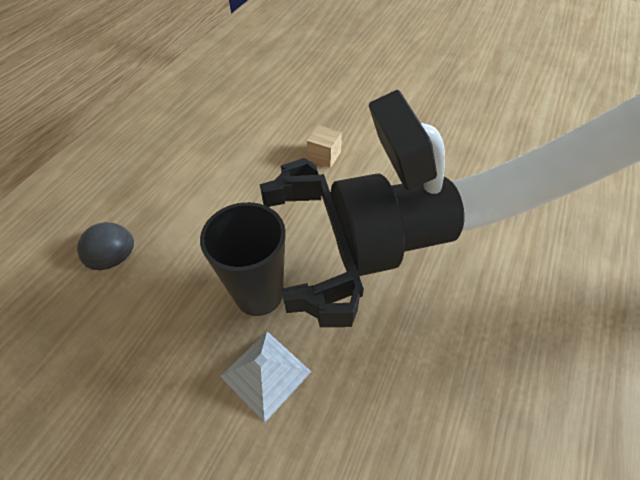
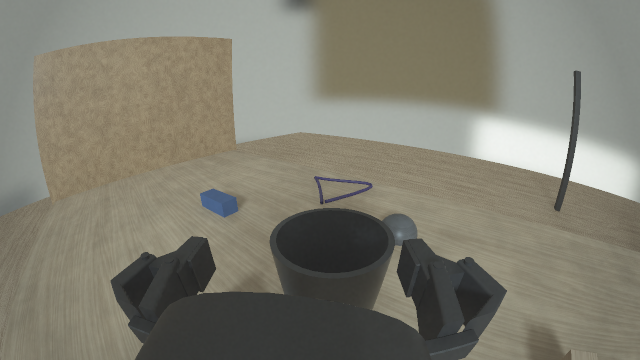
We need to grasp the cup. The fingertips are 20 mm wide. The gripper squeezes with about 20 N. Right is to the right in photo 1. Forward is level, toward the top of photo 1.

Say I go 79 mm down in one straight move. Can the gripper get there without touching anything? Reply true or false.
false
